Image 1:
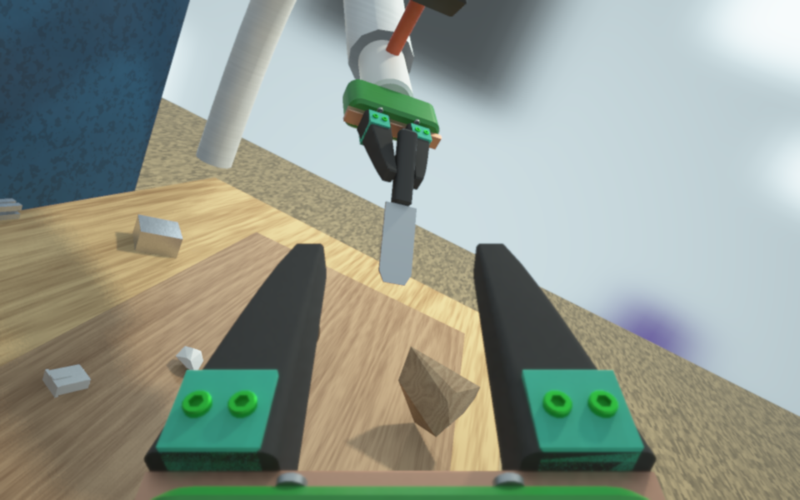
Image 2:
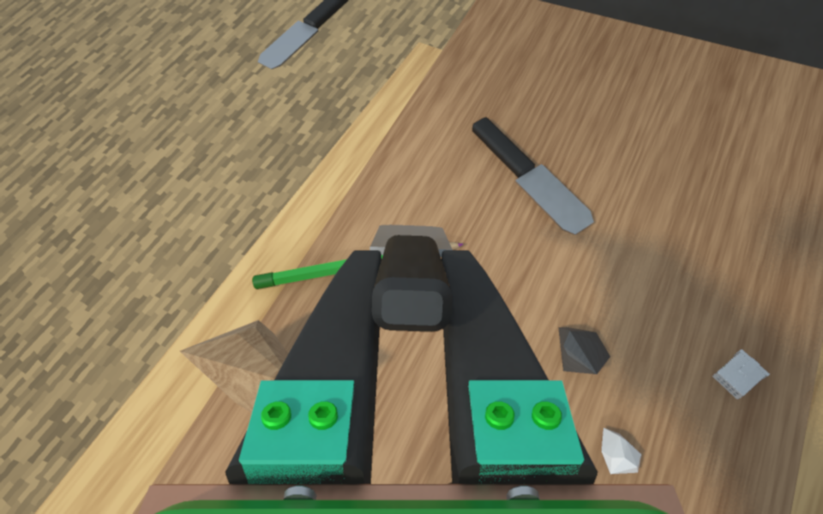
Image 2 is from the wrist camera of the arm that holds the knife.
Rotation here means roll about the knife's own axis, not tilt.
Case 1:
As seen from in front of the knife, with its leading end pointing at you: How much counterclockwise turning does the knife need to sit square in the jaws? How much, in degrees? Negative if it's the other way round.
-2

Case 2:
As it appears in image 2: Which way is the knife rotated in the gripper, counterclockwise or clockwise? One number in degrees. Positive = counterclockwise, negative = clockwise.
-2
